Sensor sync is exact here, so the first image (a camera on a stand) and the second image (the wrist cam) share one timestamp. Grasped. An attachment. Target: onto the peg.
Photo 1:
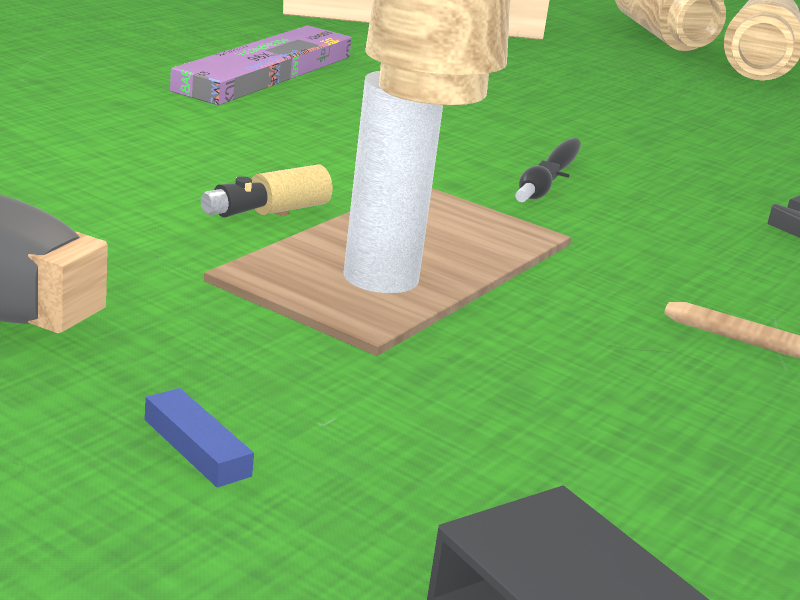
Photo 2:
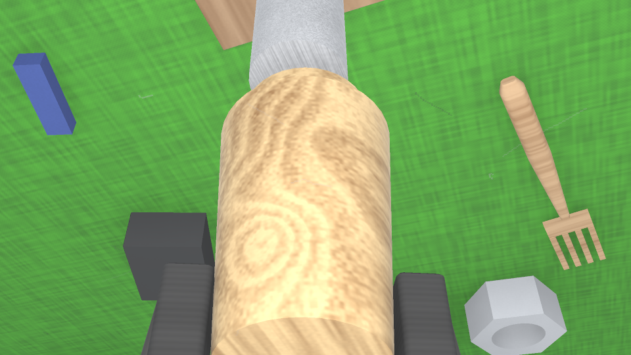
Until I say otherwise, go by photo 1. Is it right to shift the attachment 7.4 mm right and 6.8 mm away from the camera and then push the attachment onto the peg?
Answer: No. That move goes the wrong way. Tilt the attachment's rear end 2° toward the camera, pivoting on its leading end. Move the attachment 7.4 mm left and 6.8 mm away from the camera. Then slide it straight on.
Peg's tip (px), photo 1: (405, 82)
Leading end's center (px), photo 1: (432, 90)
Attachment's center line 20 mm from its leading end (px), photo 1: (440, 13)
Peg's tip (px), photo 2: (298, 81)
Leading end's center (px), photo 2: (305, 117)
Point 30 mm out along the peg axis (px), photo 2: (296, 185)
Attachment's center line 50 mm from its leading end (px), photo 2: (303, 304)
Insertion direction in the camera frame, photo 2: [0.00, -0.74, 0.67]
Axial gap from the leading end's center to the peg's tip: 0.8 mm
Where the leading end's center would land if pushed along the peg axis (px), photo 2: (305, 115)
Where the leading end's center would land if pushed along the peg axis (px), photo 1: (432, 93)
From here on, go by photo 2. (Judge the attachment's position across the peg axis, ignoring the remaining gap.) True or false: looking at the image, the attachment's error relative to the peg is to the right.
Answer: True
